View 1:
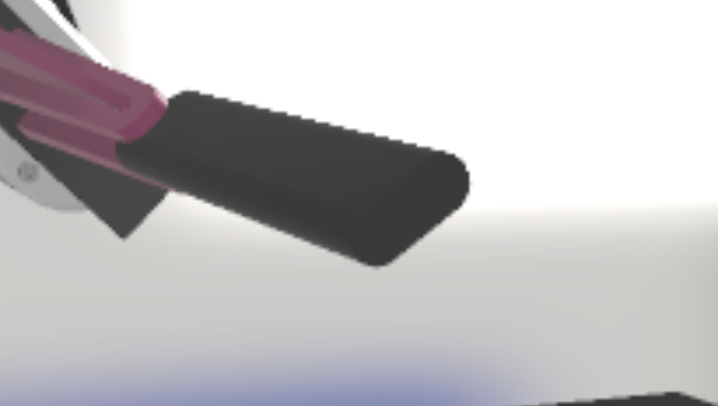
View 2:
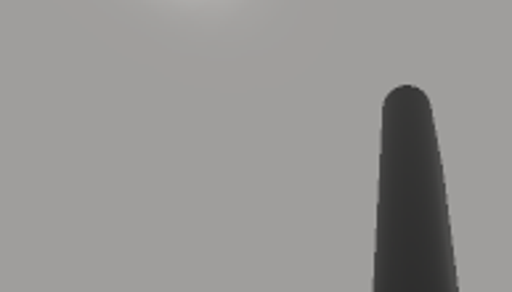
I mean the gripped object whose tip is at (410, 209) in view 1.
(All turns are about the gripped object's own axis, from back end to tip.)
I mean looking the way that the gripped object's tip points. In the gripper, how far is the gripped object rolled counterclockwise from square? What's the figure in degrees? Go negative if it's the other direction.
+10.9
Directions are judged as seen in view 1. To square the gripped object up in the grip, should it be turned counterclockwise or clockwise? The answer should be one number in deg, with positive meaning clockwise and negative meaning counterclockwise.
-10.9
